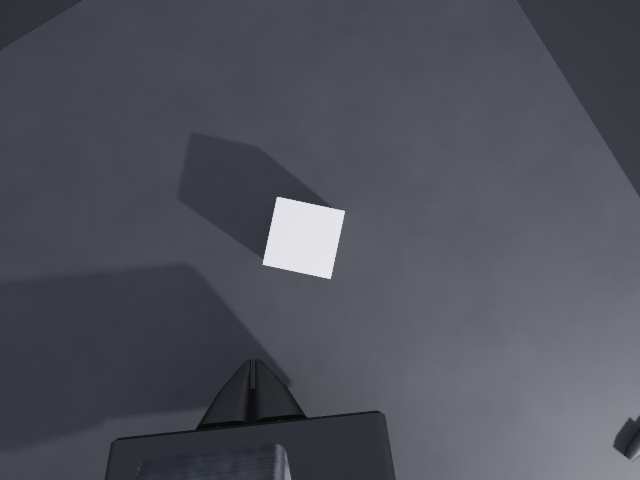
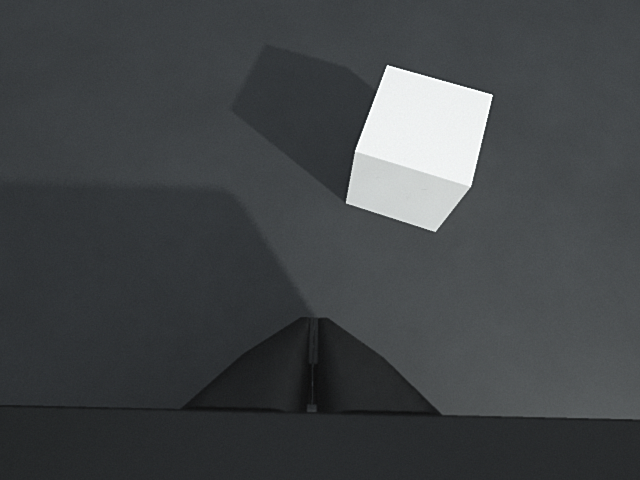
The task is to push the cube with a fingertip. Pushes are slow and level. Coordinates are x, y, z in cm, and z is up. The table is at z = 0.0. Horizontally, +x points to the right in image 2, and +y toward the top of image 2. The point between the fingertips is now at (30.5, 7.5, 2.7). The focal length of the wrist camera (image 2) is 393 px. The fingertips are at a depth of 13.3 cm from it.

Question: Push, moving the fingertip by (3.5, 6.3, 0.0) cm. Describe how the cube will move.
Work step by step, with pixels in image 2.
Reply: The push goes from (313, 336) to (402, 173).
In image 2, it goes mostly up.
The center of mass is at (412, 153). Projected to the push's height, it's at (416, 146).
The push's line passes through the center of mass.
Pushing up, through the center of mass, slides it with almost no turn.
Answer: It slides along with almost no turn.
